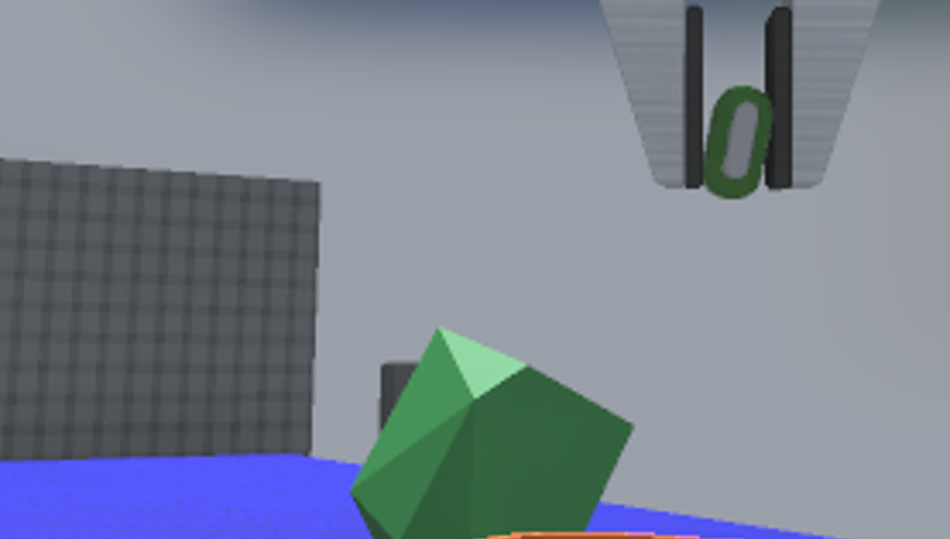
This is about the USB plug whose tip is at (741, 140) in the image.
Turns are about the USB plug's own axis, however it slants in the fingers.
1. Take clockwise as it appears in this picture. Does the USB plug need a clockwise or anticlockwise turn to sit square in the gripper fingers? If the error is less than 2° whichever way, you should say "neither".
anticlockwise
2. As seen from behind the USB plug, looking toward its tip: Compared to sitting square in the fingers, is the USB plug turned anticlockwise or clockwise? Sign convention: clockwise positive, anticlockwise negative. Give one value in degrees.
-11
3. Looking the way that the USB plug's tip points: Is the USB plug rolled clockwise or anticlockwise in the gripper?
anticlockwise
